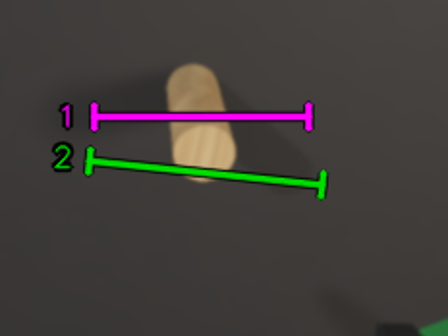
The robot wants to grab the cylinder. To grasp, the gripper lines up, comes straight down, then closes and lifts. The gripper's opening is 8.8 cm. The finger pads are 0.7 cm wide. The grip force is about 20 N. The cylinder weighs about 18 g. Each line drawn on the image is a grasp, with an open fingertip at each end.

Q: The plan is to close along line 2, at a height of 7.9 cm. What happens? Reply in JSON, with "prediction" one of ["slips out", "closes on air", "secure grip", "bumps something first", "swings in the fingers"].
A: {"prediction": "closes on air"}
